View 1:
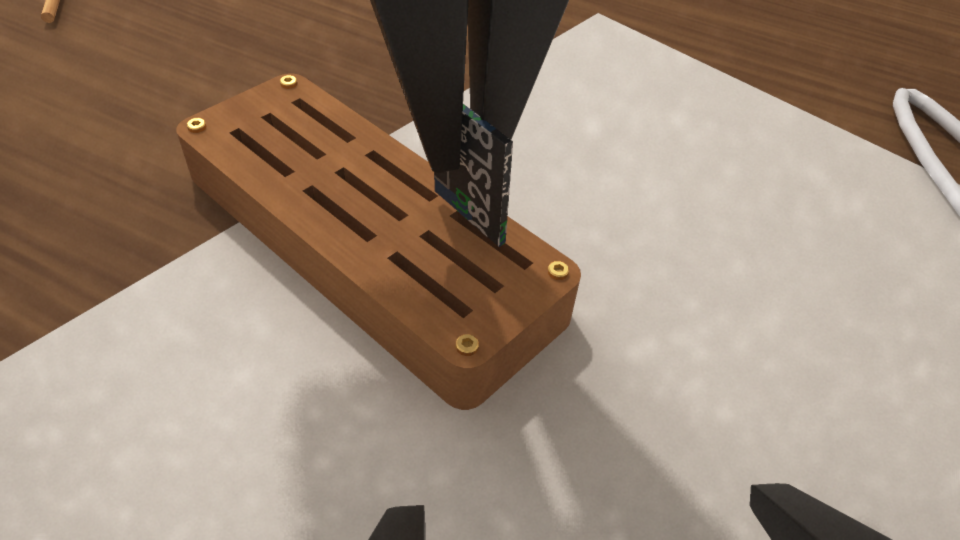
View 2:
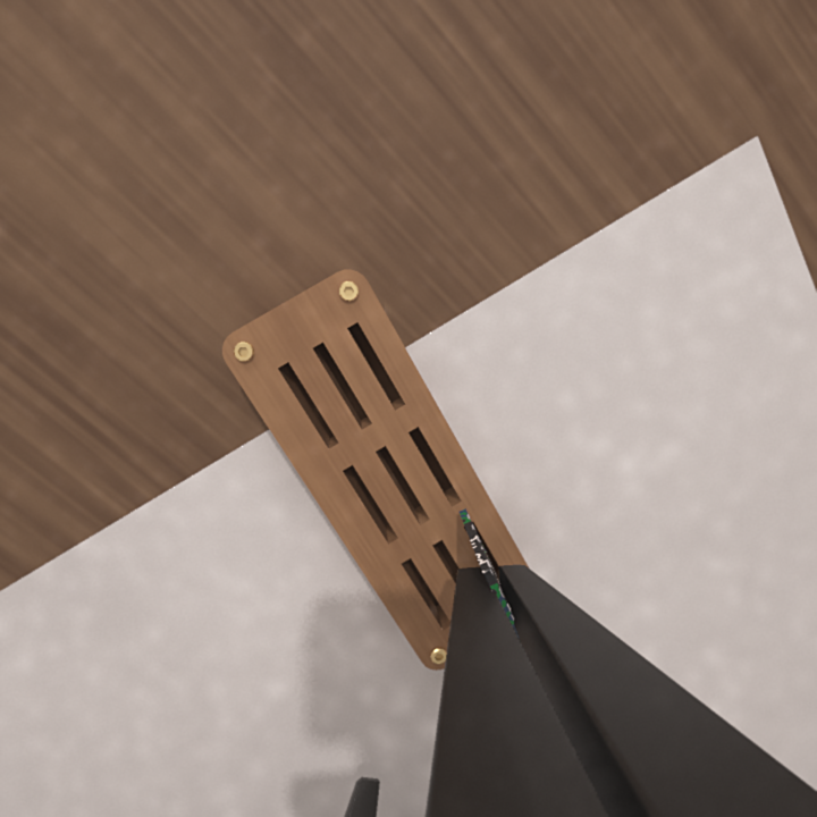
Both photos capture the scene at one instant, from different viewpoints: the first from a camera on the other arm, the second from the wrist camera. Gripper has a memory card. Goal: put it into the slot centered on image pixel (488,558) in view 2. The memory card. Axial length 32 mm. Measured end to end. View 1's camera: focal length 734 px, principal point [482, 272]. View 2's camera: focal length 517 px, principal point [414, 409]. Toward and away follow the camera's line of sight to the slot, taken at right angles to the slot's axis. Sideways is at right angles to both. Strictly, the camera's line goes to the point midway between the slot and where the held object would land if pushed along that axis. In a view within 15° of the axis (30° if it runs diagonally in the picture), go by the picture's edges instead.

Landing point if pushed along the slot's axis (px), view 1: [468, 225]
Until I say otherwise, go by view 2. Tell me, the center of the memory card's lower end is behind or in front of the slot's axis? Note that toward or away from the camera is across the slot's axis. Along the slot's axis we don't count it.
In front
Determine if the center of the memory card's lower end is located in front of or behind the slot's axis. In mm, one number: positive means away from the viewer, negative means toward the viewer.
-6.9
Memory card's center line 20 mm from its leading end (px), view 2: [495, 584]
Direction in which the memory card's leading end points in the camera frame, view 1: [-0.02, 0.62, 0.78]
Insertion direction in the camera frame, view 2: [-0.12, -0.18, 0.98]
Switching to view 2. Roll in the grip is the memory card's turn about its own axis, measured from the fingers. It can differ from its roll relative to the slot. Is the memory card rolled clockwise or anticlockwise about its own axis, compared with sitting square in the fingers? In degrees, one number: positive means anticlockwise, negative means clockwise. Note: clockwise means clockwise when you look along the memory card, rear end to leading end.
23
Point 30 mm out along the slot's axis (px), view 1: [498, 140]
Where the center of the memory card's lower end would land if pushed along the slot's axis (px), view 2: [476, 540]
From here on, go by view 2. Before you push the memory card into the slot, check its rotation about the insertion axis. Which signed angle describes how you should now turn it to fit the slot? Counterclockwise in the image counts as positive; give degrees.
+5°
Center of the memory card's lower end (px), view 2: [478, 545]
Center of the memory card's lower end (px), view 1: [469, 216]
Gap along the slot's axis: 2.9 mm
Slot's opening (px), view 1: [490, 238]
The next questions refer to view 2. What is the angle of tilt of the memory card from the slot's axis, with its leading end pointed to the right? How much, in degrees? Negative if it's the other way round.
3
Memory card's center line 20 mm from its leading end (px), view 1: [470, 155]
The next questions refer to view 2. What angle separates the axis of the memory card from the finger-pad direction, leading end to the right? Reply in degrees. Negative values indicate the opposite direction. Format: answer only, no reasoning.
0
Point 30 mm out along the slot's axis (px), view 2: [522, 617]
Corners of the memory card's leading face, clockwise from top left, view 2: [458, 511], [465, 508], [497, 578], [491, 581]
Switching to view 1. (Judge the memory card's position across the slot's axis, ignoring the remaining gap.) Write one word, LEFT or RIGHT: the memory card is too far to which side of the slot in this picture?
LEFT
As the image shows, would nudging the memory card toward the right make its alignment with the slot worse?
No
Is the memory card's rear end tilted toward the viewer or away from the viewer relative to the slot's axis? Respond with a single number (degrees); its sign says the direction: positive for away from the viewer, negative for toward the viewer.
-3
